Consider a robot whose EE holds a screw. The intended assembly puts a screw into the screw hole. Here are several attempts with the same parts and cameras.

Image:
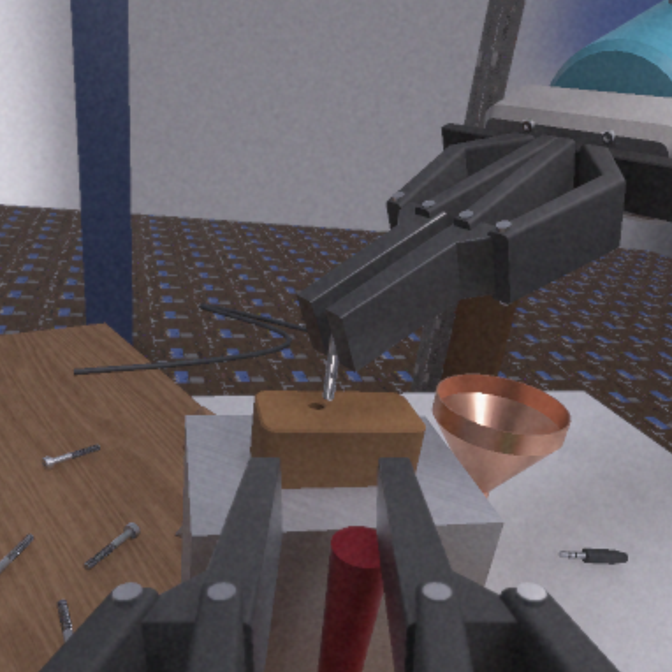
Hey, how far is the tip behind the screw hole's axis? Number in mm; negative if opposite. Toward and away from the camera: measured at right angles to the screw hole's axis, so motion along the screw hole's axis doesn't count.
6

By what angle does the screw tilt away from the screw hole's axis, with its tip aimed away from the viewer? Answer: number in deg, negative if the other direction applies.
2.6

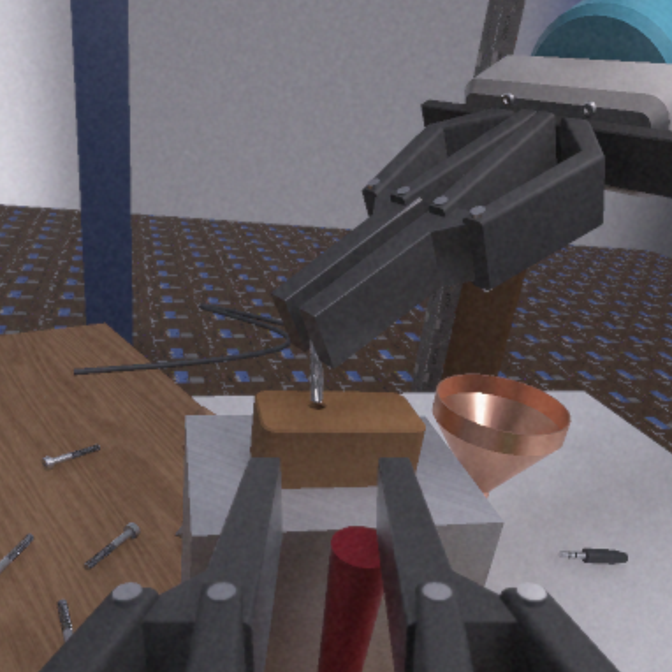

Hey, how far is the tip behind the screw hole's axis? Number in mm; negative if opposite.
1

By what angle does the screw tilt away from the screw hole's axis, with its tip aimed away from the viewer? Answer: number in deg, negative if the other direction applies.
-3.1

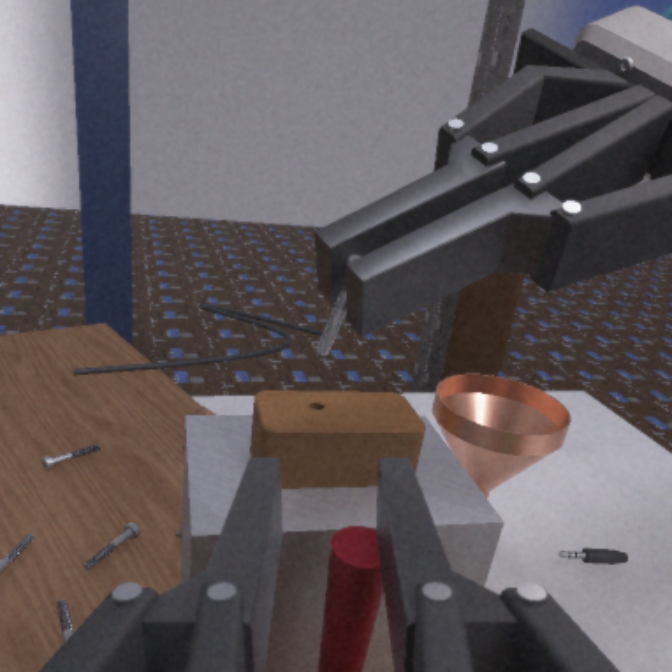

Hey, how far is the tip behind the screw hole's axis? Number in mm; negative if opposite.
-9

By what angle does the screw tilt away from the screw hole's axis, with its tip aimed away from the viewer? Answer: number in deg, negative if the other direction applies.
13.3

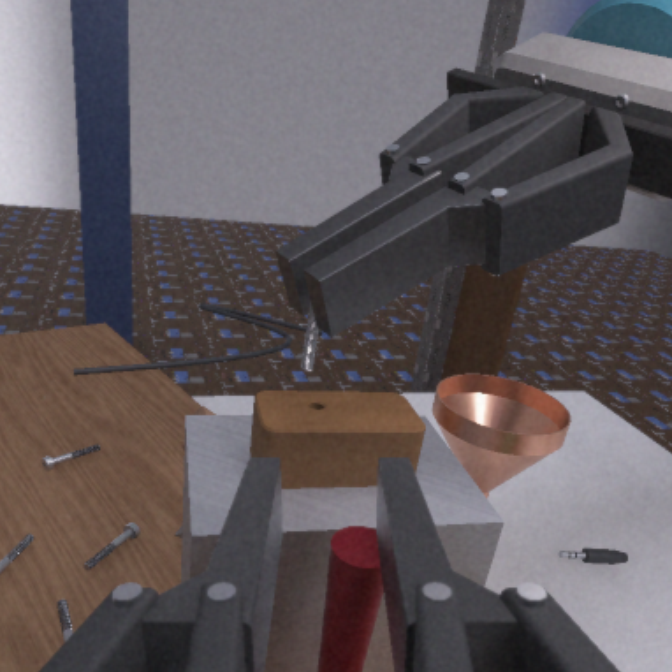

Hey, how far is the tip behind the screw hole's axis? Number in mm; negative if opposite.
0

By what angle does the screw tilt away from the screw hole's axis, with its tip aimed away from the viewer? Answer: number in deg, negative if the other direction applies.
-1.2

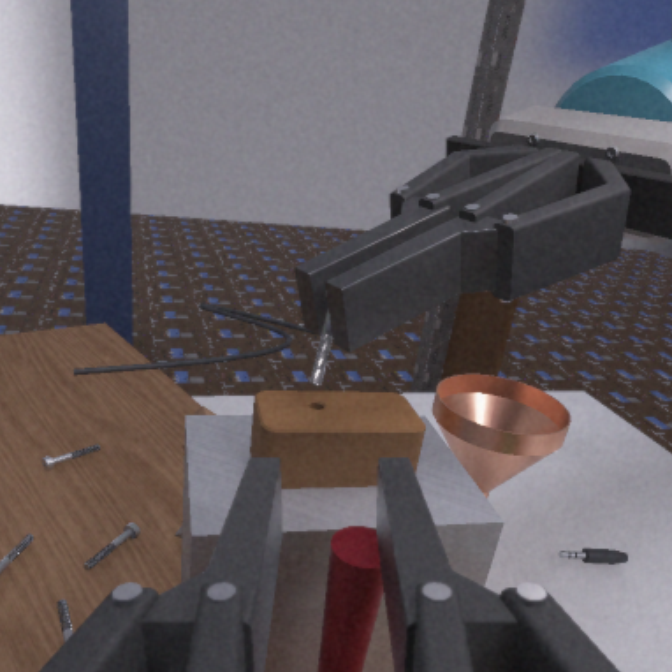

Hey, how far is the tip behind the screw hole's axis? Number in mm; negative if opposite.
0

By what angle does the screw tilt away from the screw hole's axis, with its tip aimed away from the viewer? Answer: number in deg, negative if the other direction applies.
-5.0

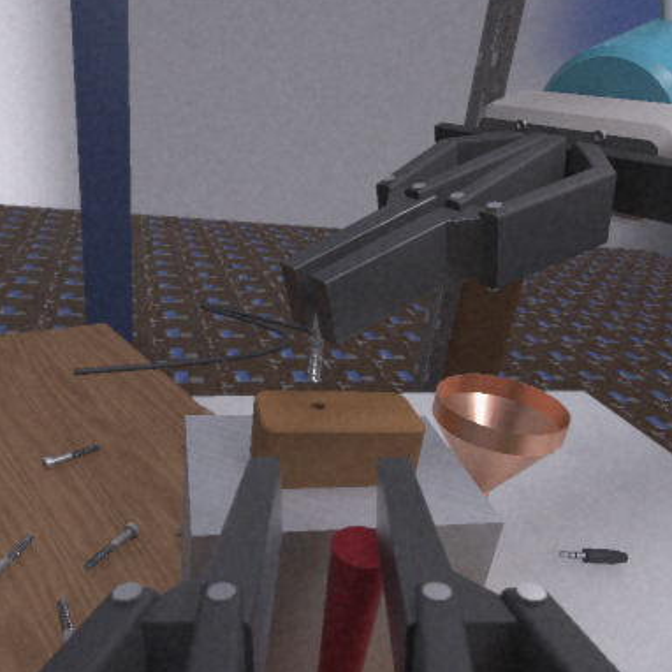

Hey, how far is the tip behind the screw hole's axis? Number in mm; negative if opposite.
-2

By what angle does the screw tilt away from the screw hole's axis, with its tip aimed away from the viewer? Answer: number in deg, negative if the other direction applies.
-10.0

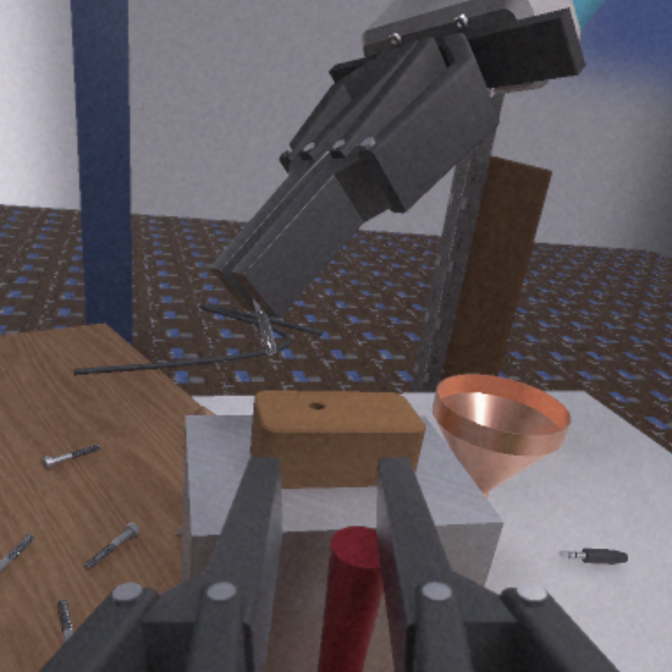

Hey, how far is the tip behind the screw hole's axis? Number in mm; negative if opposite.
30

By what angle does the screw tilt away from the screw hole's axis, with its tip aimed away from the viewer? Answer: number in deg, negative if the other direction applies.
0.9

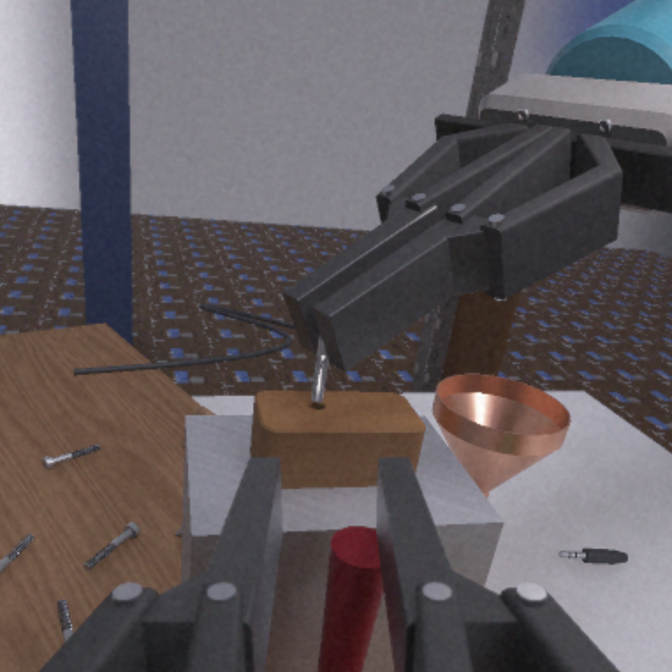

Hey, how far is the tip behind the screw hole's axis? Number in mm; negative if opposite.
0

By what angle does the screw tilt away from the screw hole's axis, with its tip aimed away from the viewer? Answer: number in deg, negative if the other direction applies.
0.0
